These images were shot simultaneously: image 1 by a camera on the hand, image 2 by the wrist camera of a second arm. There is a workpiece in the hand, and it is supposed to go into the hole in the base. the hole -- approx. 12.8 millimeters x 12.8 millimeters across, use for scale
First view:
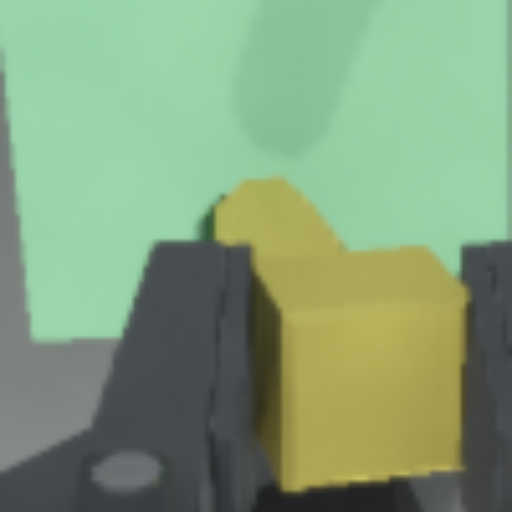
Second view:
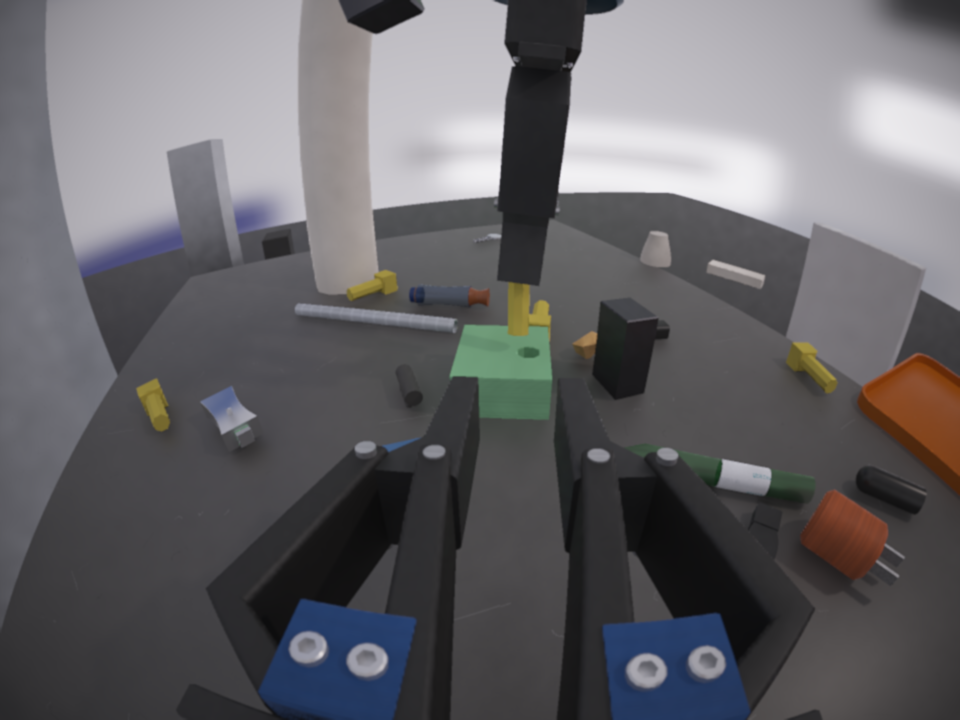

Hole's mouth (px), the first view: (247, 243)
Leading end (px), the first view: (263, 224)
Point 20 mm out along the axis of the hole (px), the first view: (241, 305)
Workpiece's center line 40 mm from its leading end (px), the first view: (353, 358)
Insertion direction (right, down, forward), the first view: [0.00, -0.33, 0.94]
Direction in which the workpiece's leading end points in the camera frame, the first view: [-0.24, -0.31, 0.92]
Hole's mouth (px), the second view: (528, 351)
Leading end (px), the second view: (518, 333)
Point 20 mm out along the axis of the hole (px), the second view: (529, 320)
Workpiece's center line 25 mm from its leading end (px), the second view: (519, 290)
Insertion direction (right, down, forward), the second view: [0.03, 0.86, 0.51]
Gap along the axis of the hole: 10 mm
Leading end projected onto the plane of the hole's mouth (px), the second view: (517, 349)
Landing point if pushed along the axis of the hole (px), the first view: (265, 196)
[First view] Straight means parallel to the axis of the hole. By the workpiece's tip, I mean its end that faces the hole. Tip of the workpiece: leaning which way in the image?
Left
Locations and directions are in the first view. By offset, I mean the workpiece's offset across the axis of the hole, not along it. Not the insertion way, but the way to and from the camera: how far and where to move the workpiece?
6 mm farther from the camera
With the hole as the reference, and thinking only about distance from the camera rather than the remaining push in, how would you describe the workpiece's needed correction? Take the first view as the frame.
Further from the camera
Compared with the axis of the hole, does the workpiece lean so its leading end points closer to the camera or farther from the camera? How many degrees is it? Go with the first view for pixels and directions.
Farther, 2 deg
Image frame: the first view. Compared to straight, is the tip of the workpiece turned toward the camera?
No
